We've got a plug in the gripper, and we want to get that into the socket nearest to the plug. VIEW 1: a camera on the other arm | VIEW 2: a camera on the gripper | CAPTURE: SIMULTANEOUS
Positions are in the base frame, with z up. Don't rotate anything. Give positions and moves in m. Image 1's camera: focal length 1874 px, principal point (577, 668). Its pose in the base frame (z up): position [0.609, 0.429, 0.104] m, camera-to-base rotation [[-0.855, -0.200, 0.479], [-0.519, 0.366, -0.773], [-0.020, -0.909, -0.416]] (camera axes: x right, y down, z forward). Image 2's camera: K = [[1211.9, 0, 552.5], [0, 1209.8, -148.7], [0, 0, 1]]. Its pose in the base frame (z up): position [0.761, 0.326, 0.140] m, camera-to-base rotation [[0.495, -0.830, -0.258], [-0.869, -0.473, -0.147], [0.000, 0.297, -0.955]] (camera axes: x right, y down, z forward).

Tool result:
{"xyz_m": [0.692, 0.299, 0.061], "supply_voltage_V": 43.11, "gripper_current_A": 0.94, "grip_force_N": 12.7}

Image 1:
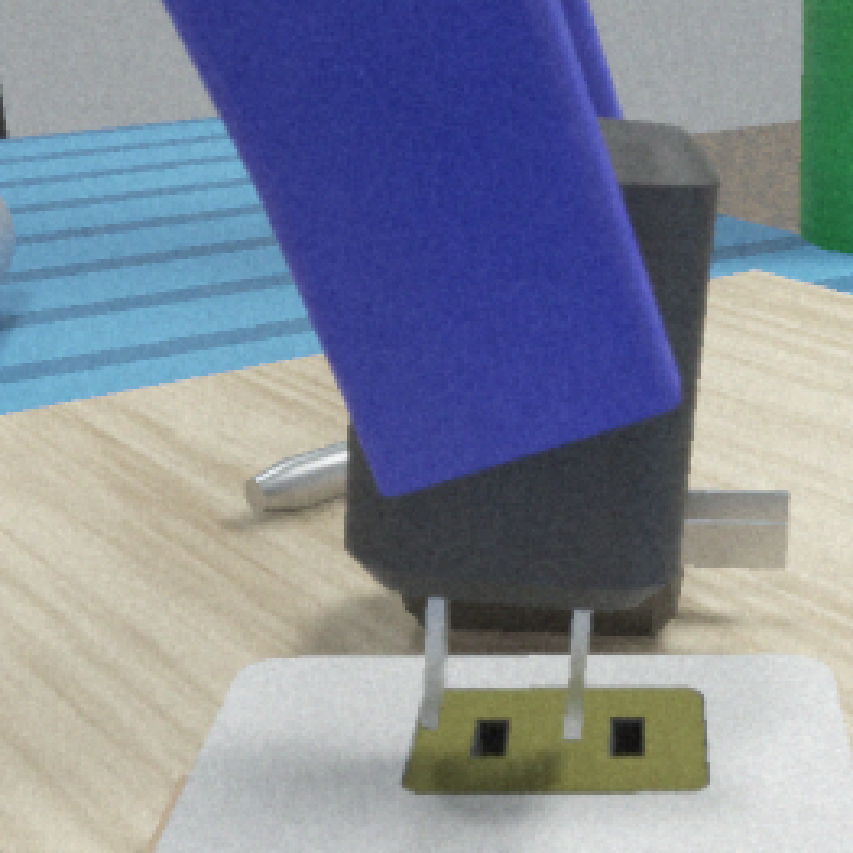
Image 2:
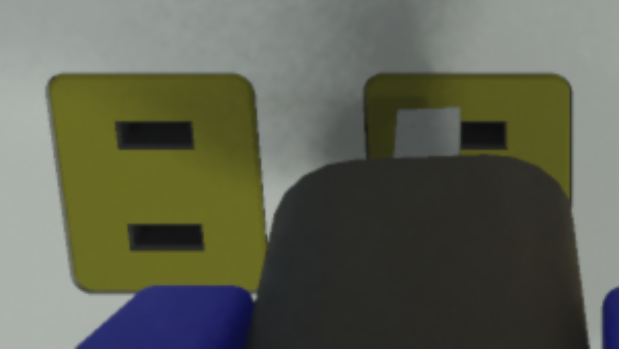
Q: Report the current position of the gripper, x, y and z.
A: [0.692, 0.299, 0.061]
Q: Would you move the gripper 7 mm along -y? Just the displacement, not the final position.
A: [0.000, -0.007, 0.000]
